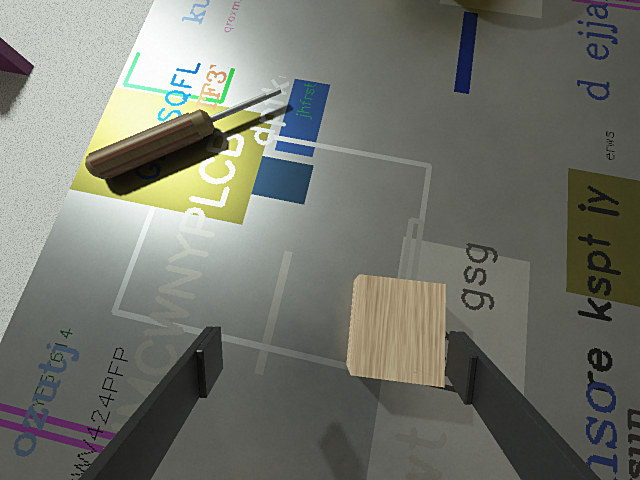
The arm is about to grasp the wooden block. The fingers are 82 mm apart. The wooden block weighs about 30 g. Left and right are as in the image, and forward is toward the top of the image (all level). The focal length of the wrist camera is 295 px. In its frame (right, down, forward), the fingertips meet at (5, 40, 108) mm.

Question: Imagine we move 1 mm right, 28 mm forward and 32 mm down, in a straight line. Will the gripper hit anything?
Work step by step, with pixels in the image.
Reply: Path of the gripper's tip: (333, 349) to (333, 282)
Height above the table: 54 mm to 22 mm
After 31 mm, a finger hits the wooden block at (426, 315).
Answer: Yes

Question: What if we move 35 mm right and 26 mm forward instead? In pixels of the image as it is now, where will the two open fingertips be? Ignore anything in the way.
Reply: (316, 277) and (531, 280)

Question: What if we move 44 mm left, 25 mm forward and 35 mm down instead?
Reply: (164, 286) and (325, 289)
